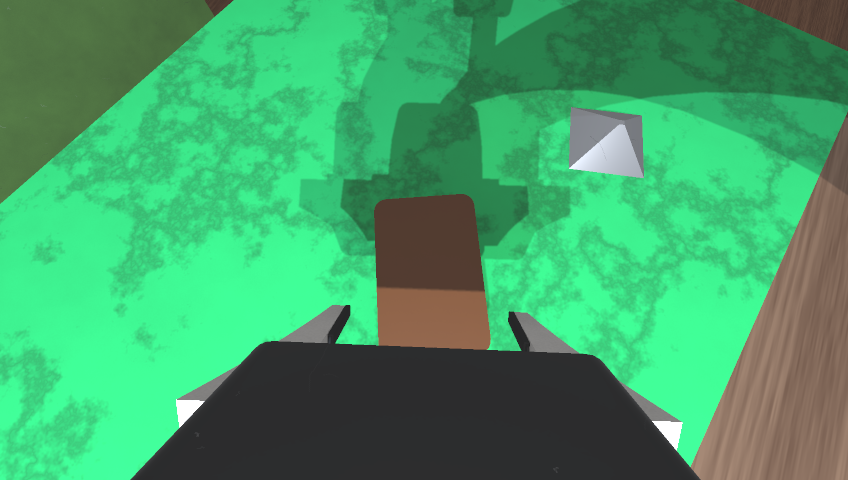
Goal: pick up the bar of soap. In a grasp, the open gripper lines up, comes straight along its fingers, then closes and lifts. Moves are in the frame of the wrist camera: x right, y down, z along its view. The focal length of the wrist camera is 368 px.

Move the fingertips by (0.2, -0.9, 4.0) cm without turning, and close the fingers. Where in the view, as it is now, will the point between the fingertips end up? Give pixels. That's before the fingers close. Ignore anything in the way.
(431, 284)

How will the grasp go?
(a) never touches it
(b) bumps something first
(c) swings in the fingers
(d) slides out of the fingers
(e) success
e

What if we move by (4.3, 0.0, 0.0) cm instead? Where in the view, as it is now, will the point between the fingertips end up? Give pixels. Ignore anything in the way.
(522, 313)

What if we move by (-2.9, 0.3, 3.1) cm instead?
(375, 307)
